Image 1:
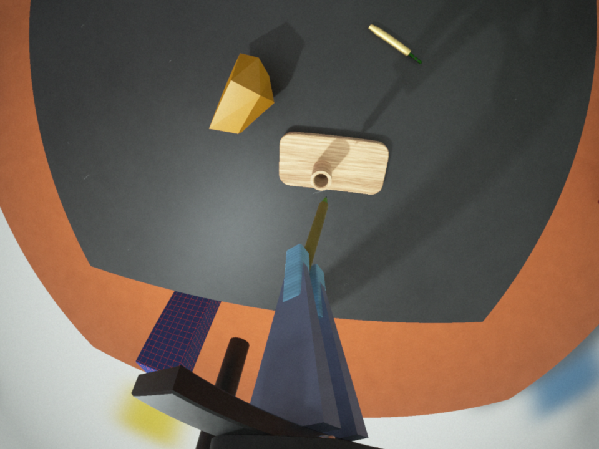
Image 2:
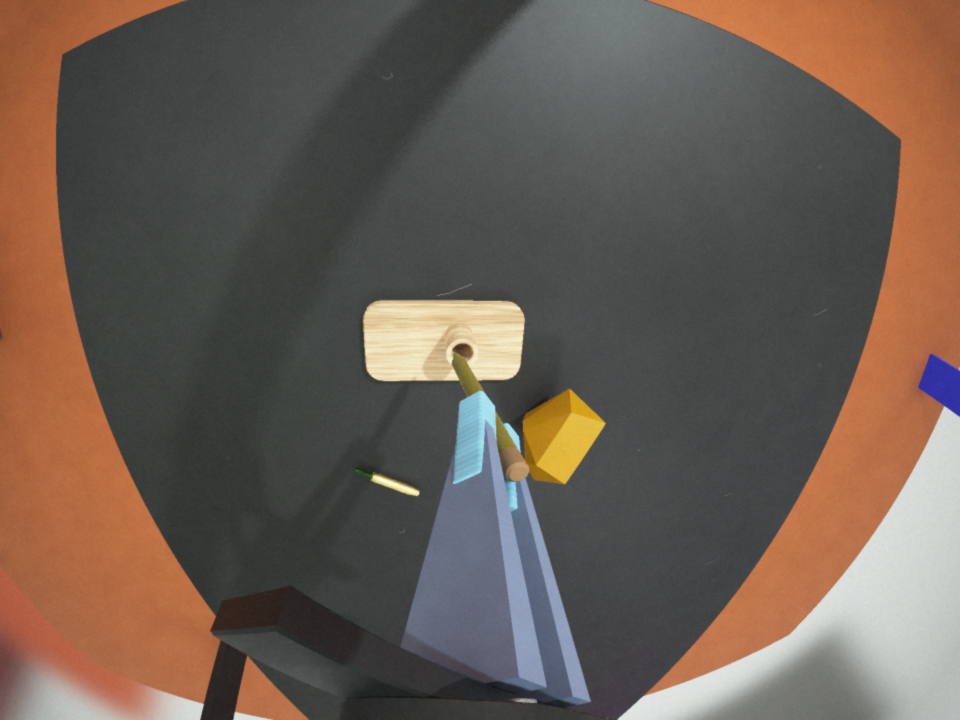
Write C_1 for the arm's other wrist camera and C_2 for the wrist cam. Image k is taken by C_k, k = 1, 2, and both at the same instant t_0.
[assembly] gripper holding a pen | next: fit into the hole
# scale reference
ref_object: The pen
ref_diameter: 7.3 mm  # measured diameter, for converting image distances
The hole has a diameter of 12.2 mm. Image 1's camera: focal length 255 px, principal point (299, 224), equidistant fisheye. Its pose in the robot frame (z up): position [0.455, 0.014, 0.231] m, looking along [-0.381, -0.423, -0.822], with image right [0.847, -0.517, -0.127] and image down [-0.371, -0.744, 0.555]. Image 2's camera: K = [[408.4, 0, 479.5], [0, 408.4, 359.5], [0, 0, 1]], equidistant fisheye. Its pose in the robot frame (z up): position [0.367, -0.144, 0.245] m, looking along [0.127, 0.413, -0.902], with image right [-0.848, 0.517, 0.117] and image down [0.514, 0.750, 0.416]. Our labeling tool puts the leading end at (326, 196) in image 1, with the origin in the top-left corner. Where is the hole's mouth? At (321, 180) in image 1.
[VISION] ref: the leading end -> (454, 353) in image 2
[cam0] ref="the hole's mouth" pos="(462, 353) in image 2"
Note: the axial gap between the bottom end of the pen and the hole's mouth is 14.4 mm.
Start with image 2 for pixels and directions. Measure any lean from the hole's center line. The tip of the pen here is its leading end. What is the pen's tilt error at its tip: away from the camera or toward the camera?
The tip is off by 3° away from the camera.
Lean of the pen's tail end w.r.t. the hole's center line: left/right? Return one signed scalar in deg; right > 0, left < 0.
7
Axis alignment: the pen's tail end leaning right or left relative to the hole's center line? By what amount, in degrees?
Right, 7°
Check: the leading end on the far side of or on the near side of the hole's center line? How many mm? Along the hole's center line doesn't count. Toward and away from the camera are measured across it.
Near side, 7.4 mm
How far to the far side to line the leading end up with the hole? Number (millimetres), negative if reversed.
7.4
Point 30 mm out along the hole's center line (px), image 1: (318, 197)
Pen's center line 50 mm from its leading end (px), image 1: (314, 236)
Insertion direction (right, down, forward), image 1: [0.13, -0.56, 0.82]
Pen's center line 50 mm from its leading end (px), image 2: (475, 393)
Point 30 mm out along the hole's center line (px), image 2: (467, 378)
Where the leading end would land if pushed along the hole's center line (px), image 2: (452, 343)
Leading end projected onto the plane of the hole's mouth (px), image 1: (326, 188)
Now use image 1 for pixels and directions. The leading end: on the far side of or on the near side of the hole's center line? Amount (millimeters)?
Far side, 6.5 mm
